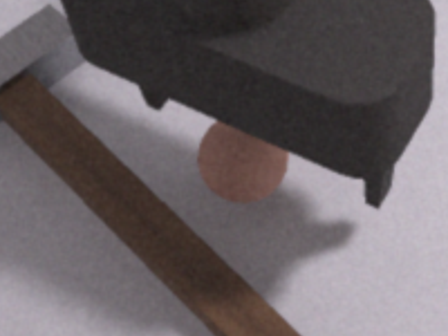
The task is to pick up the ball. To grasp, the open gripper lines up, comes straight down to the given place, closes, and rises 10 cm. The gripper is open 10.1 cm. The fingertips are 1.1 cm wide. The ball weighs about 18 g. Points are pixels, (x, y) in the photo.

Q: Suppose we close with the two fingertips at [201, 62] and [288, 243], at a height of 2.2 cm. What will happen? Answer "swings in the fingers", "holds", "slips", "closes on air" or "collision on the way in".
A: holds
